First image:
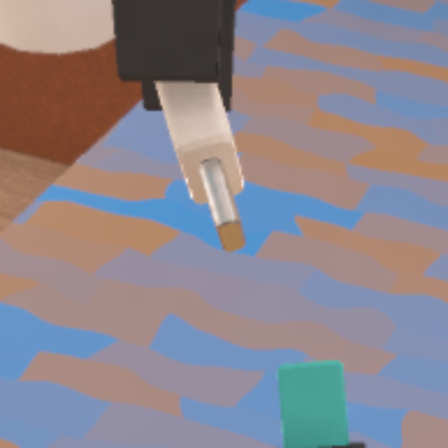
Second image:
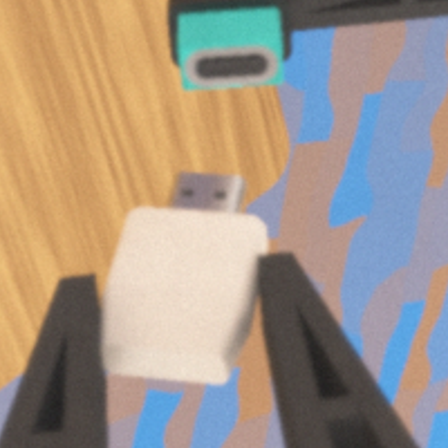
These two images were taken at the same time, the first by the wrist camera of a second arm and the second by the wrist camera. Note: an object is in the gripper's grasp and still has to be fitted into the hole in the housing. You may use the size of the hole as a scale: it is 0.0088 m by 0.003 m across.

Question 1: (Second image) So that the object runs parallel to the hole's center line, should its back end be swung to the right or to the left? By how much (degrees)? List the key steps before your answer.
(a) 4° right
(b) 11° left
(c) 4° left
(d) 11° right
Tip at [210, 179]
20 mm back along its center line: [173, 325]
If it were straight, that would be at [211, 296]
The difference has a component of 39.4 px to the left
At about 10.21 px/mm, that's 39.4 / 10.21 = 3.9 mm
Its back end leans asin(3.9 / 20) = 11° that way, so its tip points to the right
=> d
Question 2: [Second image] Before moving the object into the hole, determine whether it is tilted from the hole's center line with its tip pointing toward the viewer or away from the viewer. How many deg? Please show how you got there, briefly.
Tip at [210, 179]
20 mm back along its center line: [173, 325]
If it were straight, that would be at [211, 296]
The difference has a component of 34.3 px away from the viewer
At about 7.92 px/mm, that's 34.3 / 7.92 = 4.3 mm
Its back end leans asin(4.3 / 20) = 12° that way, so its tip points toward the viewer
=> 12° toward
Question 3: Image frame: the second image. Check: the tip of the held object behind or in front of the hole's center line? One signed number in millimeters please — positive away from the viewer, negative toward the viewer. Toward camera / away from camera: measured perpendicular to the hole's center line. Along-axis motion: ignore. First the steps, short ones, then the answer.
The second image: tip at [210, 179], hole at [231, 66]
The first image: tip at [232, 237], hole at [309, 364]
Let g be the gap along the axis, d the offset away from the second image's camera, and s the offset to the right in the second image
s ≈ -2.6 mm
In the second image it looks 12.3 mm out along the axis: 0.49 g + 0.87 d + 0.02 s = 12.3
In the first image it looks 13.2 mm out along the axis: 1.0 g + 0.04 s = 13.2
Solving: g = 13.3 mm, d = 6.7 mm
=> 6.7
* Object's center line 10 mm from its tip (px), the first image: [204, 147]
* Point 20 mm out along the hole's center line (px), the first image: [292, 159]
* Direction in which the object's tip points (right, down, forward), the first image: [0.30, 0.94, -0.18]
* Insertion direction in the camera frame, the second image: [-0.01, -0.52, 0.85]
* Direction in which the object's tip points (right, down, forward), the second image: [0.18, -0.69, 0.71]
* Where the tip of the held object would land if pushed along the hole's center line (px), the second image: [210, 116]
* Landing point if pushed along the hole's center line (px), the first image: [243, 371]
